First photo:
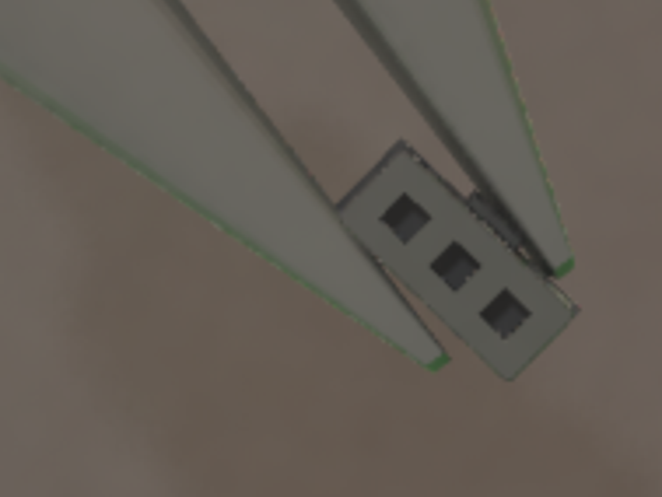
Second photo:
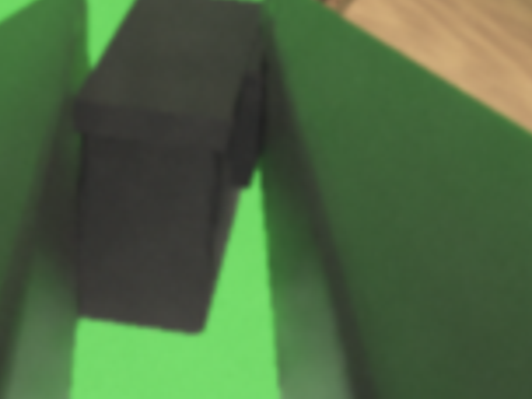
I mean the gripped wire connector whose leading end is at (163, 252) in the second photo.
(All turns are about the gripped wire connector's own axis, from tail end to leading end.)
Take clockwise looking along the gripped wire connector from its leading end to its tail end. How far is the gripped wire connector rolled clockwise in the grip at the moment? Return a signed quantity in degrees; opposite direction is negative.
-9
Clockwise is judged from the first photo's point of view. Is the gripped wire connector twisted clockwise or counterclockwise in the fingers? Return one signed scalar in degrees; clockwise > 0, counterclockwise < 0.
-9
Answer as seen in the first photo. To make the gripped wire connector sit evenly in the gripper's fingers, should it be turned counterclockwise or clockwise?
Clockwise
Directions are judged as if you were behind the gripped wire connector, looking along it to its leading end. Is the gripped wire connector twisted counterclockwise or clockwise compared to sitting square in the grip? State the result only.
Clockwise
